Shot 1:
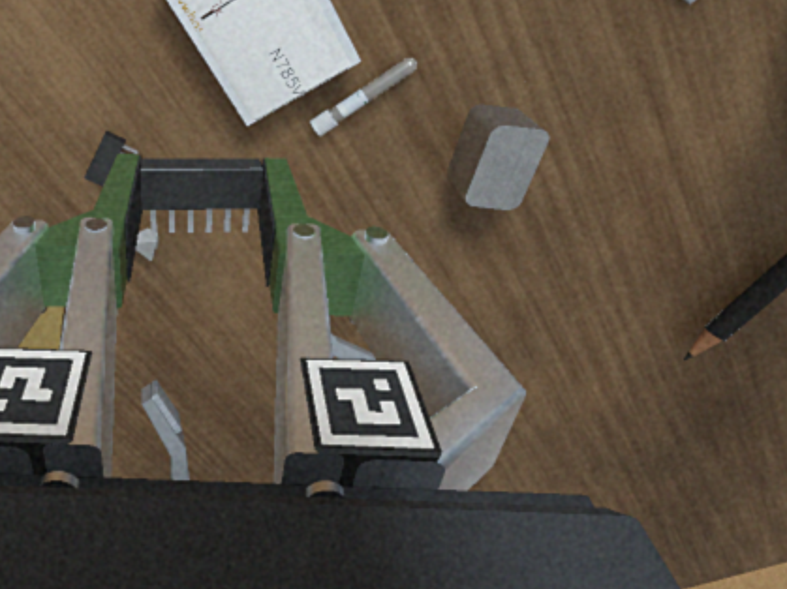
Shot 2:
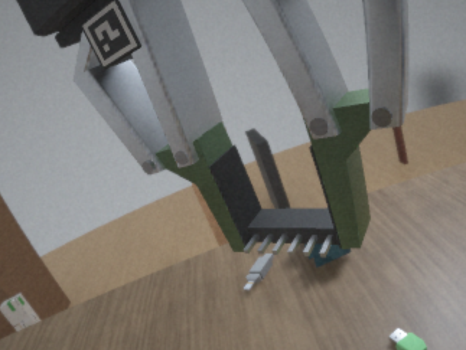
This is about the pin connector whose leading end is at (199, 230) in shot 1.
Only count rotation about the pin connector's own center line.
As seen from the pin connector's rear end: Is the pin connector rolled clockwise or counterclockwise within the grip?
Counterclockwise

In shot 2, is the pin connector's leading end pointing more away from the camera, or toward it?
Toward

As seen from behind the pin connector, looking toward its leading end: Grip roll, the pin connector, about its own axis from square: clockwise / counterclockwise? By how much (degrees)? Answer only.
4 degrees counterclockwise

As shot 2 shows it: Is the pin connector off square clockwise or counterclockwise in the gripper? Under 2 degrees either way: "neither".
Clockwise
